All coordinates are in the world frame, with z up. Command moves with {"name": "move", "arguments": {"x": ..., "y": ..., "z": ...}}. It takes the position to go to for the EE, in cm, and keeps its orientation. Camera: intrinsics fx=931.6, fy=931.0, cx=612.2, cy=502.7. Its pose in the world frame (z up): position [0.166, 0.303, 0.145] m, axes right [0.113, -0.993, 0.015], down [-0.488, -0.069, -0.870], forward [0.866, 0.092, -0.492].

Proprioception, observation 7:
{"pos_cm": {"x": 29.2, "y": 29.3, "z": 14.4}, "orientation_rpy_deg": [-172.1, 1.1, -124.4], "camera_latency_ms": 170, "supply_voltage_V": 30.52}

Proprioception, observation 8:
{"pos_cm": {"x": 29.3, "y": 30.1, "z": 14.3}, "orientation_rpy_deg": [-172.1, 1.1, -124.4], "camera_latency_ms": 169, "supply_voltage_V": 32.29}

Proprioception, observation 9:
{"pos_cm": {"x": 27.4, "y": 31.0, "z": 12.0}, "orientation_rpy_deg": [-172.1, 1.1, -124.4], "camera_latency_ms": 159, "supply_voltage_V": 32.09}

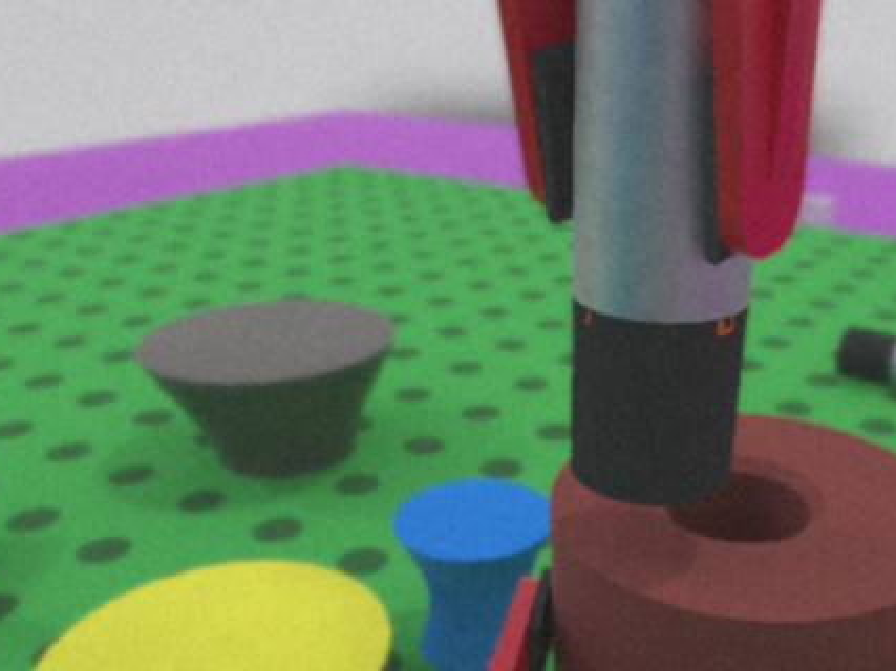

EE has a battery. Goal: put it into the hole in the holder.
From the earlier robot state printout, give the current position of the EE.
{"x": 27.4, "y": 31.0, "z": 12.0}
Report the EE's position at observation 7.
{"x": 29.2, "y": 29.3, "z": 14.4}
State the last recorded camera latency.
159 ms
